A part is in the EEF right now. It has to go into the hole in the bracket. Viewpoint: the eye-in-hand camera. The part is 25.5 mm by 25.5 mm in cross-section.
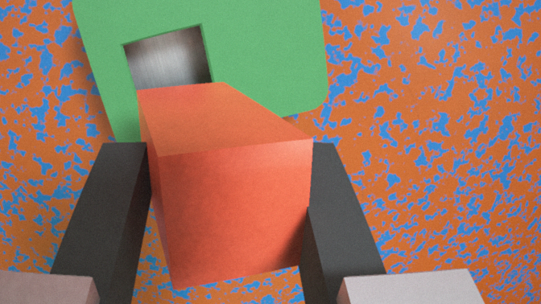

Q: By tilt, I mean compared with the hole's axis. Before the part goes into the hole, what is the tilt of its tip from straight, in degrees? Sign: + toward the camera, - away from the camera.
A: -6°
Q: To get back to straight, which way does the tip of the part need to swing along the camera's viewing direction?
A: Toward the camera
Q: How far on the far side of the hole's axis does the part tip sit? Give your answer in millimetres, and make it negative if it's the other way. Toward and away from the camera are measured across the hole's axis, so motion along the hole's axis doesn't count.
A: 7.2
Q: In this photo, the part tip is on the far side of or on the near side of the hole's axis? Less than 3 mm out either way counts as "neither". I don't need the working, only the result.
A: far side
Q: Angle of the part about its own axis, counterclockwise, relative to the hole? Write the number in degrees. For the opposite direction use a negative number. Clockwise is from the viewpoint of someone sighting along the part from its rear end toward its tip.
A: -11
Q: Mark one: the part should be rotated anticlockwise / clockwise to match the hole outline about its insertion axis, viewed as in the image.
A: anticlockwise
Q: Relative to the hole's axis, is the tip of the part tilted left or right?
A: left
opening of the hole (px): (170, 71)
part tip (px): (183, 127)
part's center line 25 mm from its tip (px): (201, 155)
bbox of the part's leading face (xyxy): [136, 81, 226, 173]
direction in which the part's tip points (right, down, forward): [-0.25, -0.41, 0.88]
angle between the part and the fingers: 19°
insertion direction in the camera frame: [-0.18, -0.53, 0.83]
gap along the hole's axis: 37.4 mm
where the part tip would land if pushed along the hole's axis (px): (173, 89)
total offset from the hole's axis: 7.3 mm
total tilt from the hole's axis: 8°
